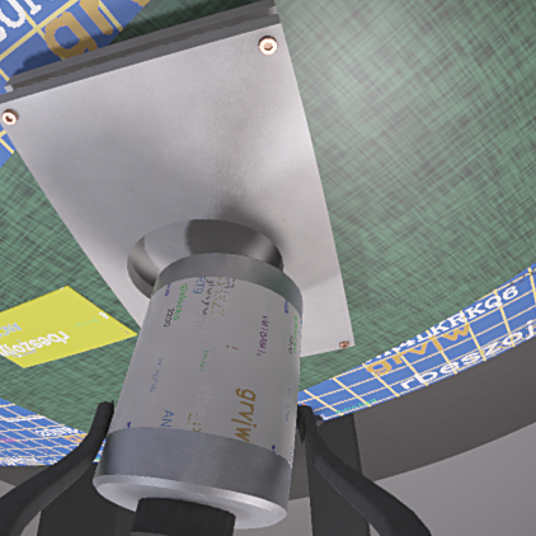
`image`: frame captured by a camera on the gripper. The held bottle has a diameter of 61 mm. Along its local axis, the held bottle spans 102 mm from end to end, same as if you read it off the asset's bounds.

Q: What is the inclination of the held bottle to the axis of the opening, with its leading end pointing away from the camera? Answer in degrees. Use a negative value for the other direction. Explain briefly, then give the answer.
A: Leading end at (228, 297)
50 mm back along its center line: (208, 405)
If it were straight, that would be at (230, 407)
The difference has a component of 1.1 px towards the camera
At about 1.02 px/mm, that's 1.1 / 1.02 = 1.1 mm
Its tail end leans asin(1.1 / 50) = 1° that way, so its leading end points away from the camera
=> 1

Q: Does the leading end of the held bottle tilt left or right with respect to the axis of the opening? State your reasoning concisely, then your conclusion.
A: Leading end at (228, 297)
50 mm back along its center line: (208, 405)
If it were straight, that would be at (230, 407)
The difference has a component of 21.4 px left
At about 2.87 px/mm, that's 21.4 / 2.87 = 7.5 mm
Its tail end leans asin(7.5 / 50) = 9° that way, so its leading end points right
=> right

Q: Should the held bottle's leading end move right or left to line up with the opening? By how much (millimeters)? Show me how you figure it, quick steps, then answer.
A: Leading end at (228, 297), opening at (205, 272)
Gap along the axis ≈ 13.3 mm
Pushed straight in, it lands at (228, 272)
Its miss has a component of 23.0 px right
Scale that way ≈ 2.34 px/mm
Offset = 23.0 / 2.34 = 9.8 mm
=> left, 9.8 mm

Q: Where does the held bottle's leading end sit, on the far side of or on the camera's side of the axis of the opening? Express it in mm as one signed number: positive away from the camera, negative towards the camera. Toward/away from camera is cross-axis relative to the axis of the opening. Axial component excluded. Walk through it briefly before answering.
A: Leading end at (228, 297), opening at (205, 272)
Gap along the axis ≈ 13.3 mm
Pushed straight in, it lands at (228, 272)
Its miss has a component of 0.5 px away from the camera
Scale that way ≈ 1.4 px/mm
Offset = 0.5 / 1.4 = 0.4 mm
=> 0.4
